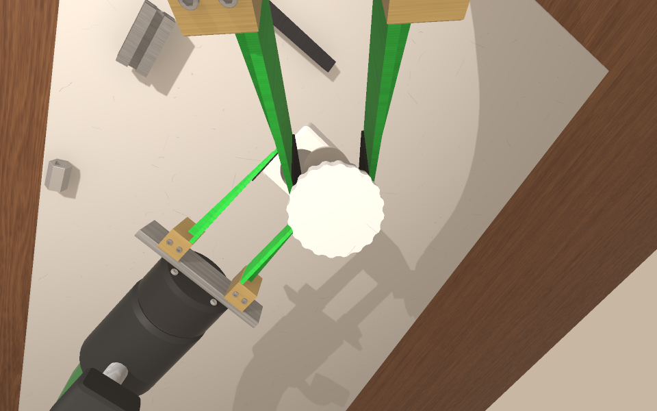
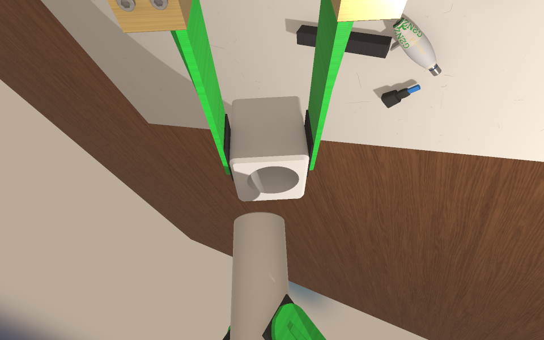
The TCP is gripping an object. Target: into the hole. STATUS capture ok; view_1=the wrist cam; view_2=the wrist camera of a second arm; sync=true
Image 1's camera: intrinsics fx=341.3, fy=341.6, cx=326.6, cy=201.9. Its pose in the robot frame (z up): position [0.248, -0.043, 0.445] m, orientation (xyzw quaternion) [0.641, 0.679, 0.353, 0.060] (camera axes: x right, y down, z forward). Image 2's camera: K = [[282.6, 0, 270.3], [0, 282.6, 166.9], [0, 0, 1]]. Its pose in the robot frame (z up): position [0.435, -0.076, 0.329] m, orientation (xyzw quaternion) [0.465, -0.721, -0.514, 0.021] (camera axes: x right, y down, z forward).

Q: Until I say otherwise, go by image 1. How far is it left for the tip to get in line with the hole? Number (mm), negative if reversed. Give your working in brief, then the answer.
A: Tip at [326, 169], hole at [301, 170]
Gap along the axis ≈ 16.3 mm
Pushed straight in, it lands at [326, 164]
Its miss has a component of 25.0 px right
Scale that way ≈ 1.54 px/mm
Offset = 25.0 / 1.54 = 16.2 mm
Answer: +16.2
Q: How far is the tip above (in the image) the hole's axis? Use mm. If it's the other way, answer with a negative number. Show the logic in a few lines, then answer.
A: Tip at [326, 169], hole at [301, 170]
Gap along the axis ≈ 16.3 mm
Pushed straight in, it lands at [326, 164]
Its miss has a component of 6.5 px up in the image
Scale that way ≈ 1.53 px/mm
Offset = 6.5 / 1.53 = 4.2 mm
Answer: +4.2
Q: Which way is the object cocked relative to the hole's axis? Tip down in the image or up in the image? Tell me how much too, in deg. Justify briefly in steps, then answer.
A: Tip at [326, 169]
50 mm back along its center line: [330, 187]
If it were straight, that would be at [326, 189]
The difference has a component of 2.2 px up in the image
At about 2.11 px/mm, that's 2.2 / 2.11 = 1.0 mm
Its rear end leans asin(1.0 / 50) = 1° that way, so its tip points down in the image
Answer: down, 1 degree
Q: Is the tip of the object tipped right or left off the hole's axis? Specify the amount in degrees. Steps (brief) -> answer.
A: Tip at [326, 169]
50 mm back along its center line: [330, 187]
If it were straight, that would be at [326, 189]
The difference has a component of 3.9 px right
At about 2.18 px/mm, that's 3.9 / 2.18 = 1.8 mm
Its rear end leans asin(1.8 / 50) = 2° that way, so its tip points left
Answer: left, 2 degrees
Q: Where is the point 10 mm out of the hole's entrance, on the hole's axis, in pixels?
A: [300, 173]
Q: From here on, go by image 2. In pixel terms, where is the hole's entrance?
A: [273, 180]
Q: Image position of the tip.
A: [259, 220]
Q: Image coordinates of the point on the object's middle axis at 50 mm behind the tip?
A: [260, 325]
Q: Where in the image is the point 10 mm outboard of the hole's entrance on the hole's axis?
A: [274, 197]
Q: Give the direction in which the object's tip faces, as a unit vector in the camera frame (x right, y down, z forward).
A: [-0.04, -0.85, 0.53]
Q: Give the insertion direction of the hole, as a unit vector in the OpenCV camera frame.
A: [-0.05, -0.83, 0.56]
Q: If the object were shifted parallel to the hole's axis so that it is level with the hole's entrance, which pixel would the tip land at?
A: [258, 194]
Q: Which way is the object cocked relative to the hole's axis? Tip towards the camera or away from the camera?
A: towards
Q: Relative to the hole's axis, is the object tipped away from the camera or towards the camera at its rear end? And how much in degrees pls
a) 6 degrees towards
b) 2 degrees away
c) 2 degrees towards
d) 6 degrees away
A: b
